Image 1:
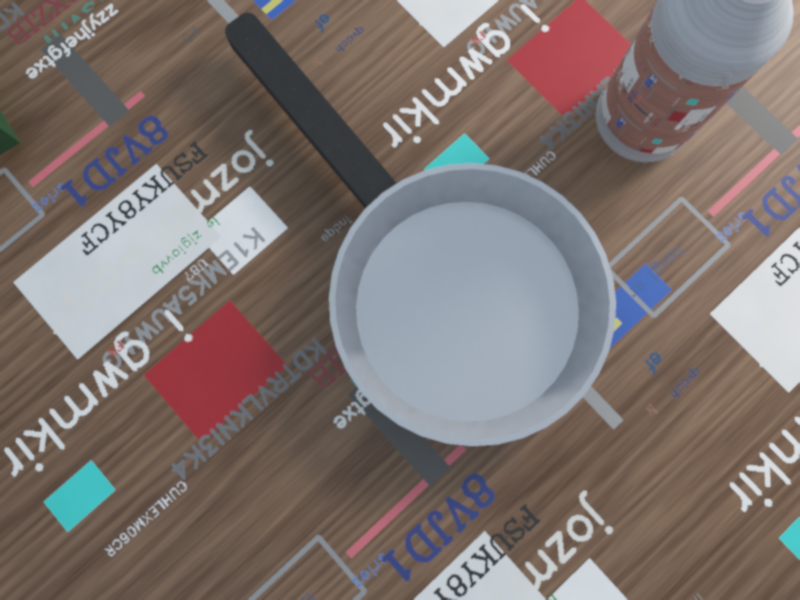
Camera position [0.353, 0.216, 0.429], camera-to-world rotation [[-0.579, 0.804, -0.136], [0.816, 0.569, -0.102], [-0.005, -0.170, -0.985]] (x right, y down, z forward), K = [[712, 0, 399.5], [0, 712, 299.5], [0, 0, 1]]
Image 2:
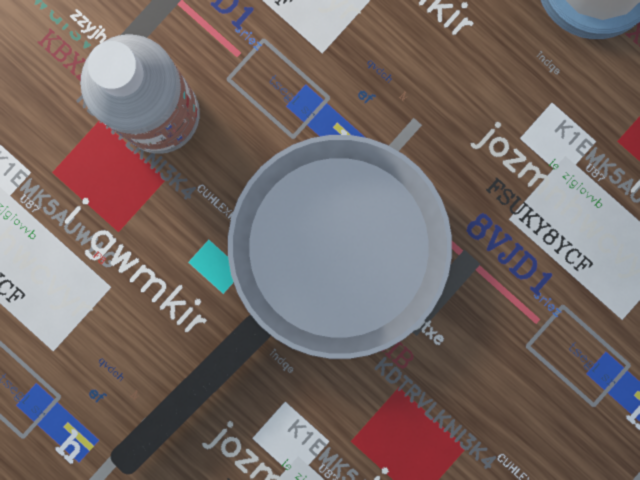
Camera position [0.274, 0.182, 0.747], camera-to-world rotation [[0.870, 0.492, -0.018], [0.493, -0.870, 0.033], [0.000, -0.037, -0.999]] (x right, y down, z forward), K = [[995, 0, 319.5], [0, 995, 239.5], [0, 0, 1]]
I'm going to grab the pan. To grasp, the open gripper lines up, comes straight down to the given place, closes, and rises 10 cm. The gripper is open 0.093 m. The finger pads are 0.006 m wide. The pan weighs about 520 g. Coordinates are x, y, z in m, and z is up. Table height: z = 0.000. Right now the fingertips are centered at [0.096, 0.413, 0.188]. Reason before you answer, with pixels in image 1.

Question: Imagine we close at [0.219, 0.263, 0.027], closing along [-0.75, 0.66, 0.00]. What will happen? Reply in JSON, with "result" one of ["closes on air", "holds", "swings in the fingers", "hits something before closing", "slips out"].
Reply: Open fingertips: [527, 295] and [683, 259]
Their height above the table: 0.027 m
Way in: clear.
The fingers overlap it by 0.008 m from their tips.
Width at the pads: 0.006 m
Once gripped, the pads press on it about 10° from head-on.
Weight: about 520 g
Center of mass: [455, 291], 0.083 m horizontally from the middle of where it's gripped
That's more twist than the pads can resist.
Answer: {"result": "swings in the fingers"}
